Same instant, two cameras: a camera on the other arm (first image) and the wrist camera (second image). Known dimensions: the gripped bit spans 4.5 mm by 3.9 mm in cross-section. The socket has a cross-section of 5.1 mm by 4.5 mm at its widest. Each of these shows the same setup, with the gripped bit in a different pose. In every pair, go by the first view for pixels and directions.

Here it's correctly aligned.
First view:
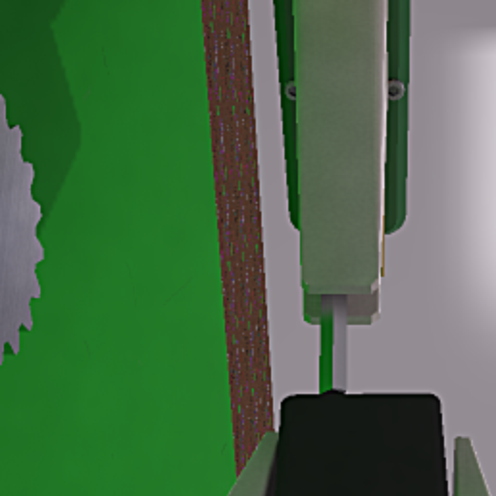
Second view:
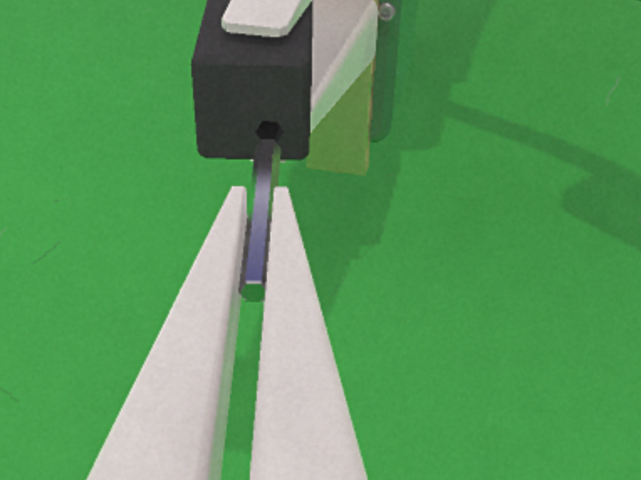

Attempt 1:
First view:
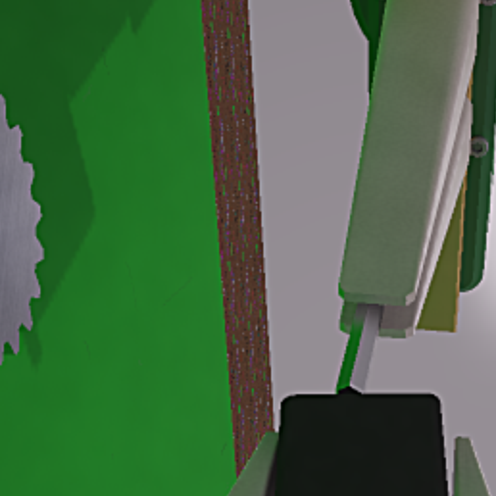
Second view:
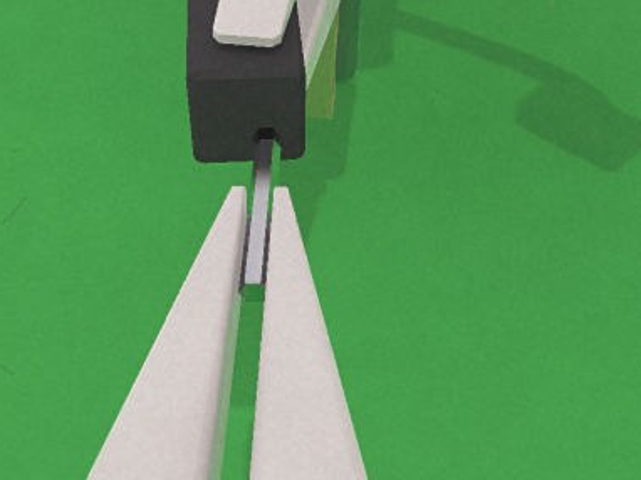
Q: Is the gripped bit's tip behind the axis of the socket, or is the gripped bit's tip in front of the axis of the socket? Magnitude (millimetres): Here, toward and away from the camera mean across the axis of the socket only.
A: in front, 0.1 mm
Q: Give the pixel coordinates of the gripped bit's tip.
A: (349, 396)
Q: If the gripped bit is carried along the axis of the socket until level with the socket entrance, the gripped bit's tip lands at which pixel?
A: (349, 424)

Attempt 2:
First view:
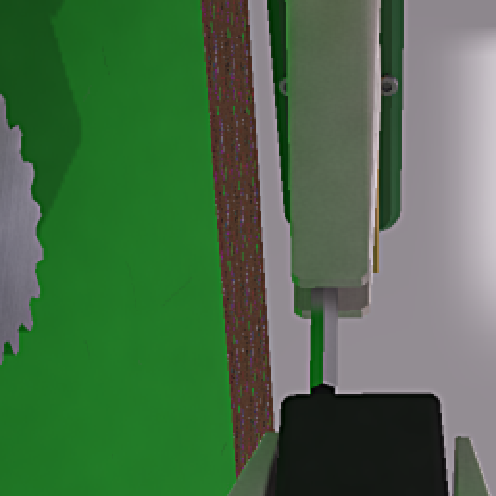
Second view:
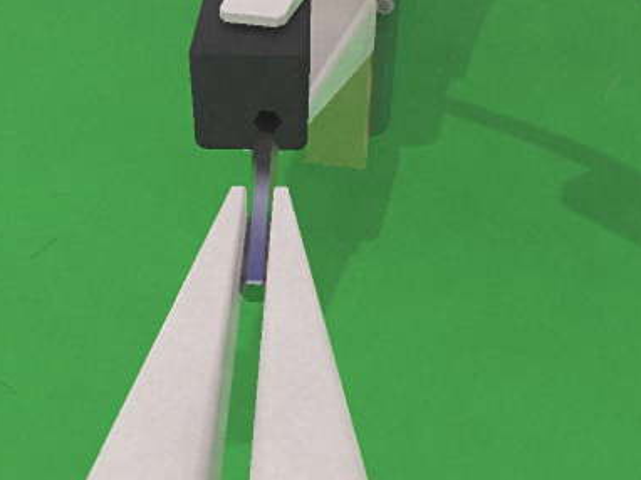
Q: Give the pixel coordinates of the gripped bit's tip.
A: (323, 393)
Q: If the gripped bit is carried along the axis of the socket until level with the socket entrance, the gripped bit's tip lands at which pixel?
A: (323, 425)

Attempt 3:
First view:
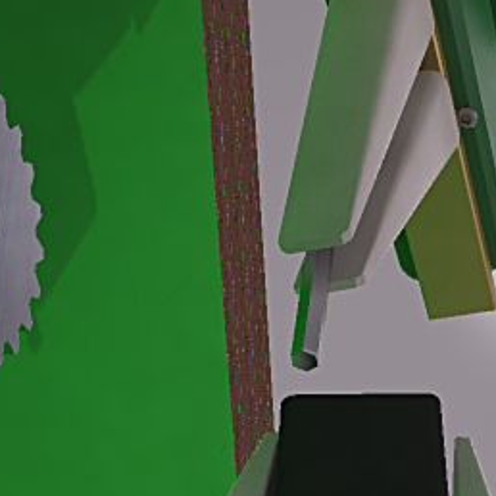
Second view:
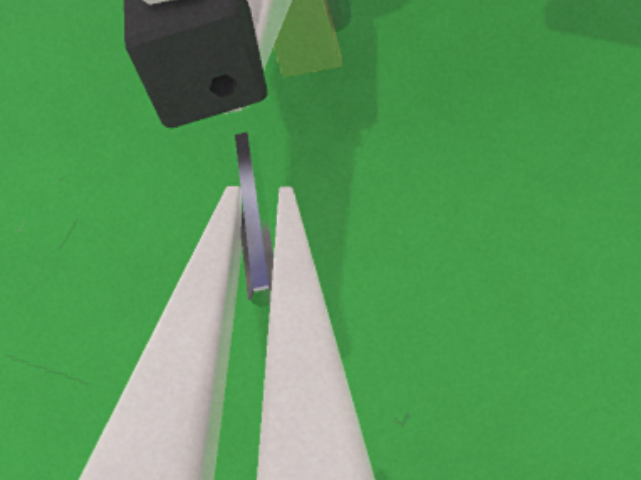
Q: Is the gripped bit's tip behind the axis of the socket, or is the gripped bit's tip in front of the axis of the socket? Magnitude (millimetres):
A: in front, 1.0 mm
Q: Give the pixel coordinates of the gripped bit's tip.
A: (305, 361)
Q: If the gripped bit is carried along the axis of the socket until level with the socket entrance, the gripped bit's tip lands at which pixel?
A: (303, 419)

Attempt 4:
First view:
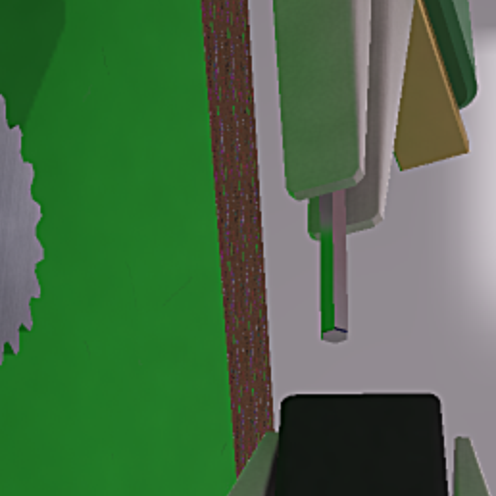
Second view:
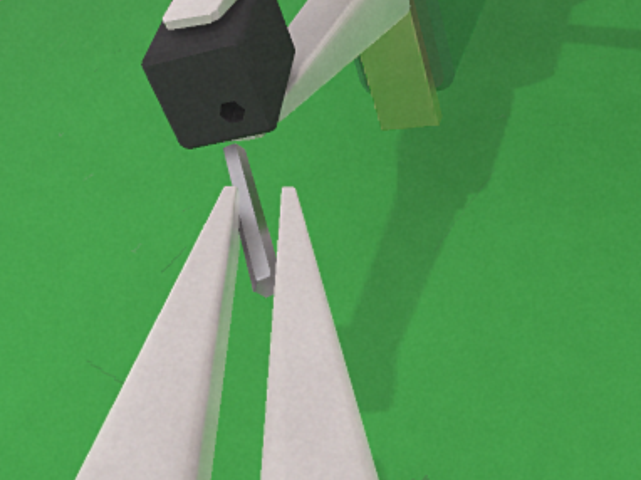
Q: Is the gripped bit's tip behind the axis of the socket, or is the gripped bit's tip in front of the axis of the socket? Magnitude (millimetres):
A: in front, 3.1 mm
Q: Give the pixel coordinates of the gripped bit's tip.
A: (334, 336)
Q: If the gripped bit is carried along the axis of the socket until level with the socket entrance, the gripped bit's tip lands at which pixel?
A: (333, 409)

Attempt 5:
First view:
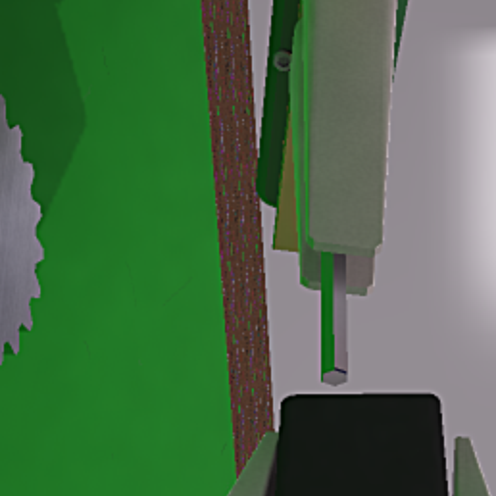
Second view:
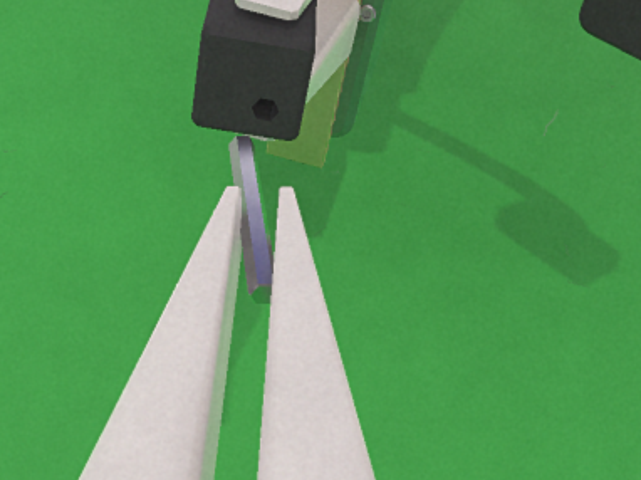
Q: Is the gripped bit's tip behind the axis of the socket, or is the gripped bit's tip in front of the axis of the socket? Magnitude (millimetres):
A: behind, 3.4 mm
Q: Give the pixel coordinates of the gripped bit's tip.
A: (334, 378)
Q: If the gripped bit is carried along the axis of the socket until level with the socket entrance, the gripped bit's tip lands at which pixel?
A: (333, 442)
